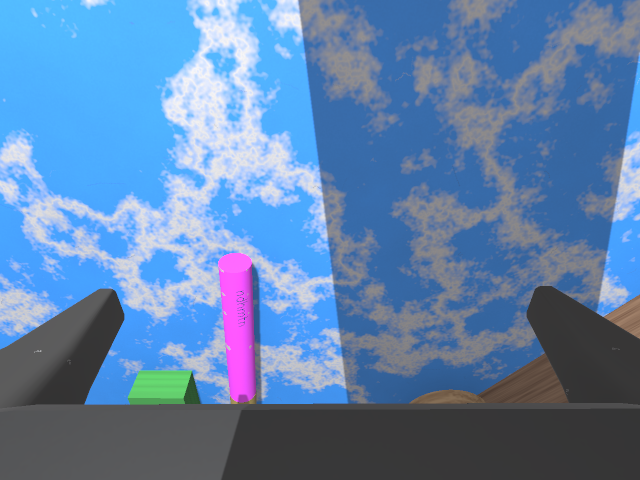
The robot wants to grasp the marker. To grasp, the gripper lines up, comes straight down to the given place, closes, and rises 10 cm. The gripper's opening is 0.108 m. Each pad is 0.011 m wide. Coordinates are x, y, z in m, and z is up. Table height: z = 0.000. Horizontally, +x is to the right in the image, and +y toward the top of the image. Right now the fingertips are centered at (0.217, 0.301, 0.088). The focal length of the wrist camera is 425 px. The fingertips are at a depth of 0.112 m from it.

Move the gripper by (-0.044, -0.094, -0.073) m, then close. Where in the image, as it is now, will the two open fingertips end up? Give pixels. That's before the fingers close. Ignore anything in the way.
(138, 339) and (341, 338)

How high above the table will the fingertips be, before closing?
0.016 m

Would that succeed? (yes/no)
no
